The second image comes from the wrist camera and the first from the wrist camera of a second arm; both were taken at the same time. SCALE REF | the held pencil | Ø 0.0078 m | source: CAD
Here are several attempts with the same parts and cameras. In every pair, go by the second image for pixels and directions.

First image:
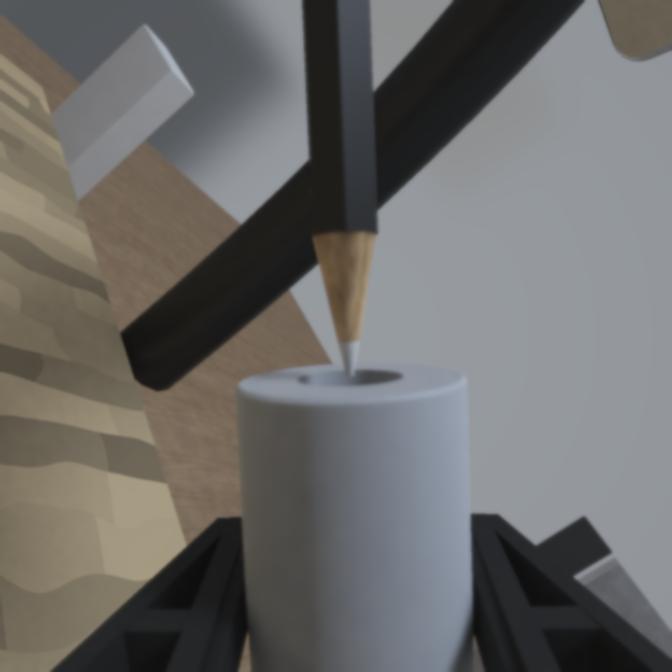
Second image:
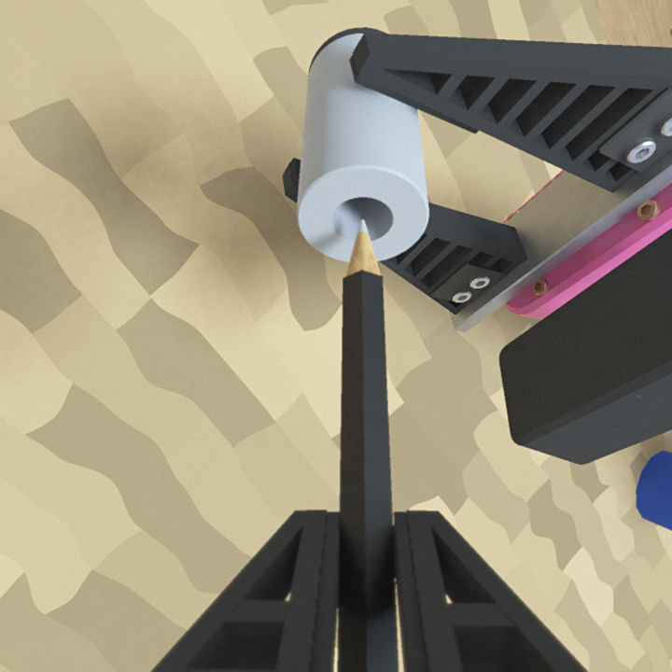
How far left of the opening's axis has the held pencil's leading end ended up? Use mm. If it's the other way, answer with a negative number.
0.0

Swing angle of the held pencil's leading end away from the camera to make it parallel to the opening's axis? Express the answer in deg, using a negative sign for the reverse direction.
0
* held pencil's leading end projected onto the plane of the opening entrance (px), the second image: (362,220)

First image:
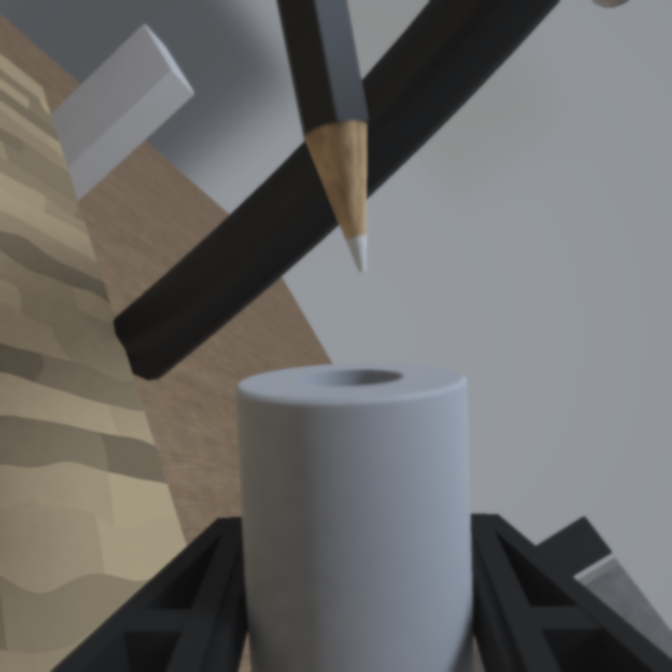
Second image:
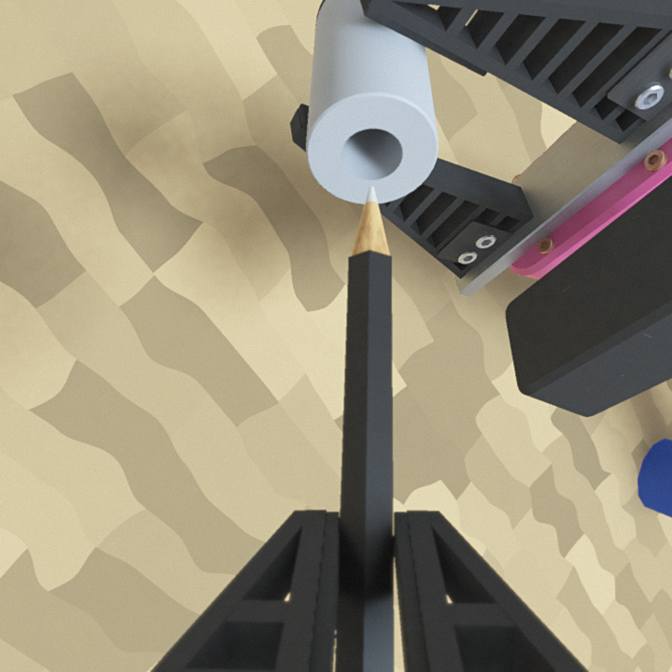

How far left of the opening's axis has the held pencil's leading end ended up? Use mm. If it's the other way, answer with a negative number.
+0.2

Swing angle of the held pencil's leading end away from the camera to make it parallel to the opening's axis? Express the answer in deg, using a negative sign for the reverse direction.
+9
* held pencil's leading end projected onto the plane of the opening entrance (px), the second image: (370,145)

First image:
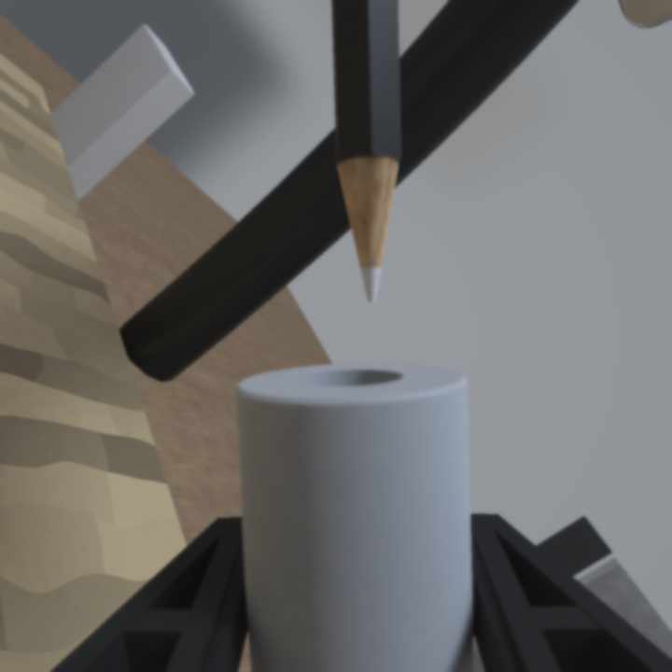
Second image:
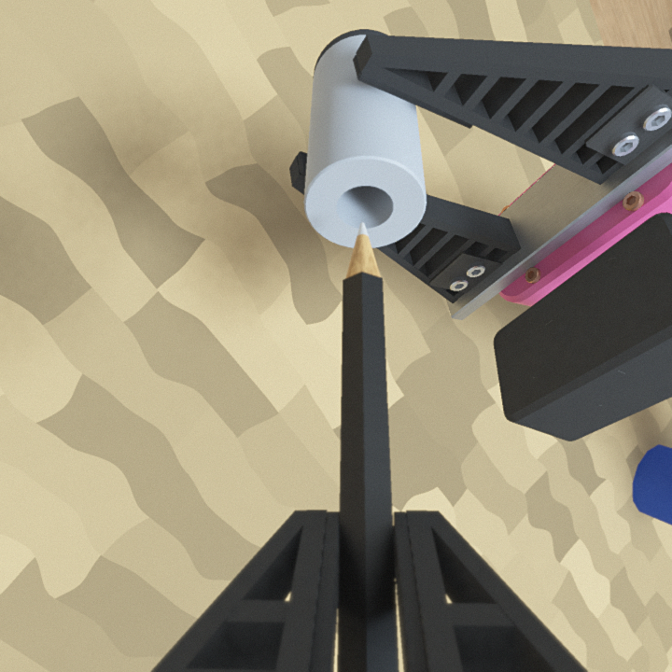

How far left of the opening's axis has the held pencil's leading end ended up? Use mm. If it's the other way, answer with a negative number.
+0.5

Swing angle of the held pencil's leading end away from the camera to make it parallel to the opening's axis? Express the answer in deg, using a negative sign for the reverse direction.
-1
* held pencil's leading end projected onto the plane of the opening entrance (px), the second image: (361,194)

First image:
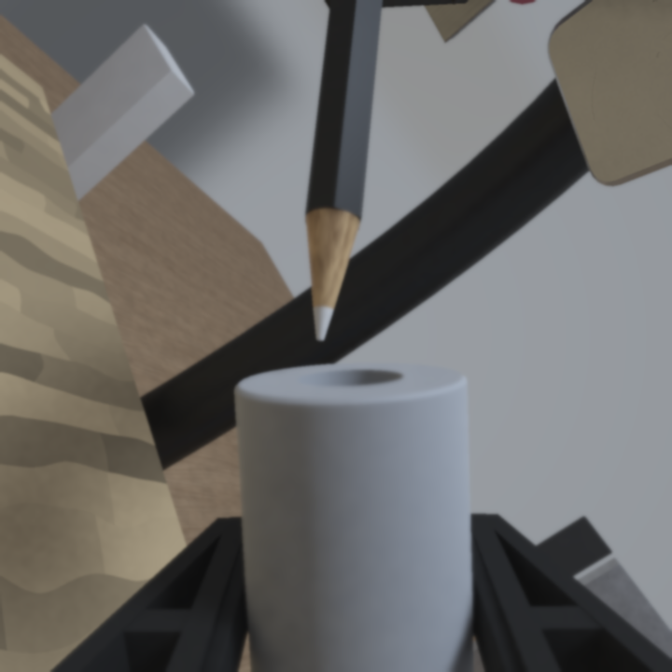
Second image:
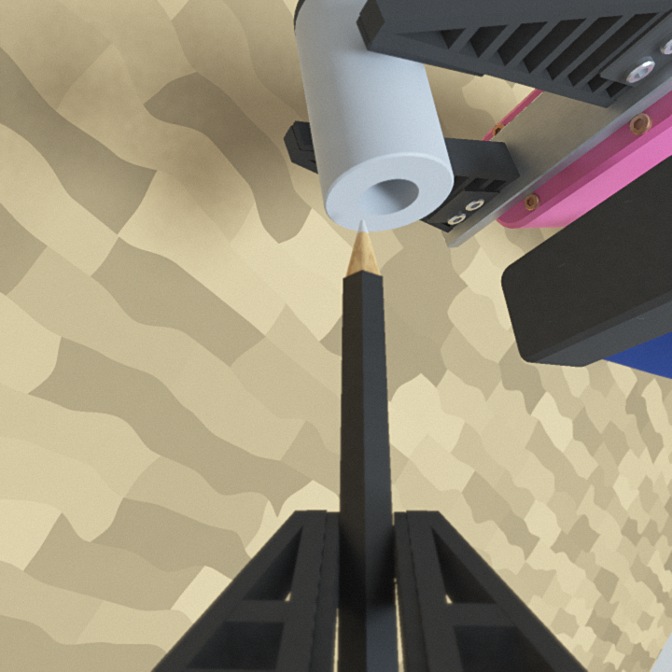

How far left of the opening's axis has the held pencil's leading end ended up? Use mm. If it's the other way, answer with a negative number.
+5.7

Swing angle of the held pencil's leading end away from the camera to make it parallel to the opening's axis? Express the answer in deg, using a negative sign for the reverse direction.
-16
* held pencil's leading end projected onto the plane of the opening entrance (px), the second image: (358,203)

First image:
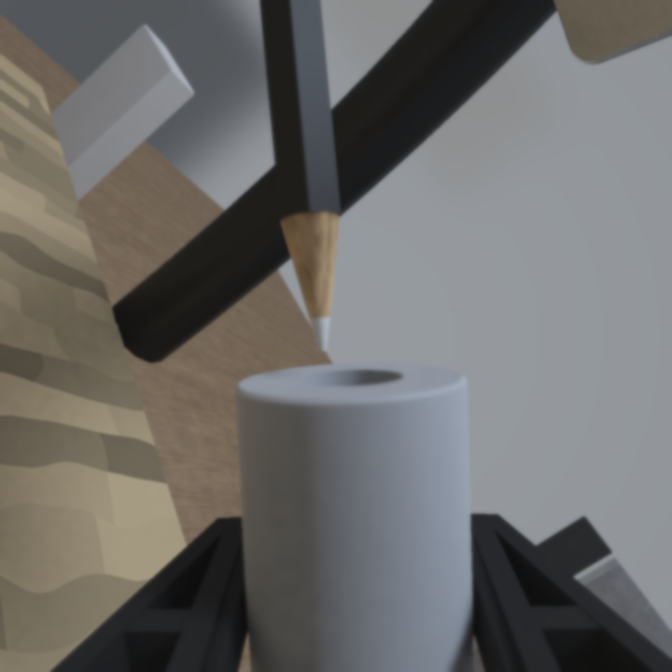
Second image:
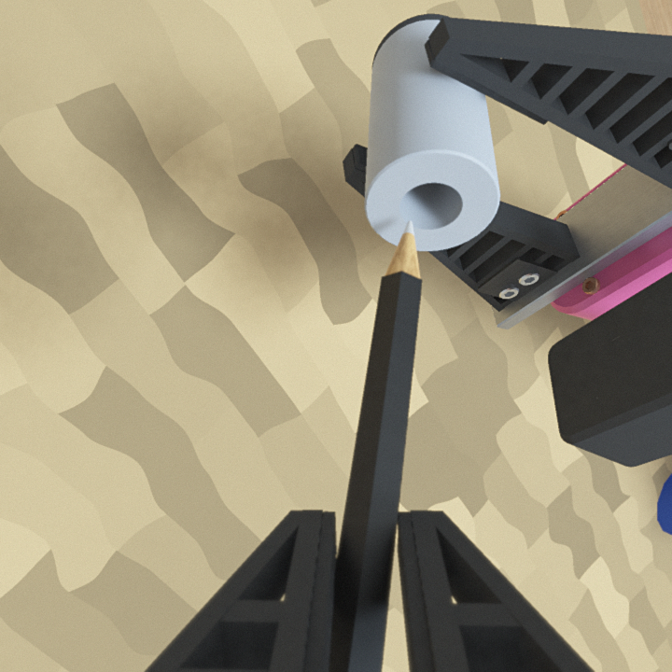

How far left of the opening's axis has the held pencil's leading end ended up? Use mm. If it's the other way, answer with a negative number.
+3.9
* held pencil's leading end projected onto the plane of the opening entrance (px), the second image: (409,211)
